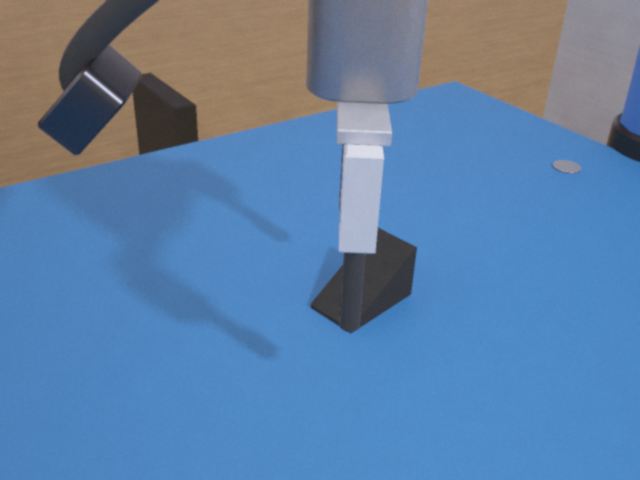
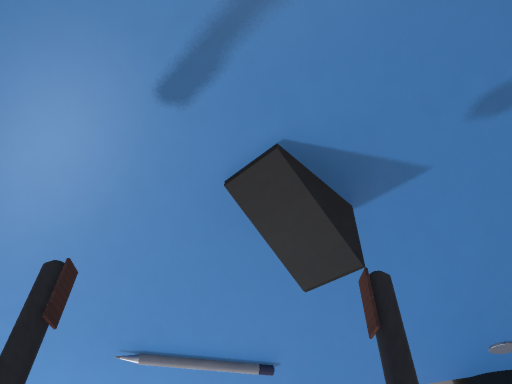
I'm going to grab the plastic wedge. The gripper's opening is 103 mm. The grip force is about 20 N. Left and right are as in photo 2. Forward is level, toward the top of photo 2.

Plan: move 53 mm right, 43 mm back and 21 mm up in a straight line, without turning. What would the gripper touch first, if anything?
Nothing
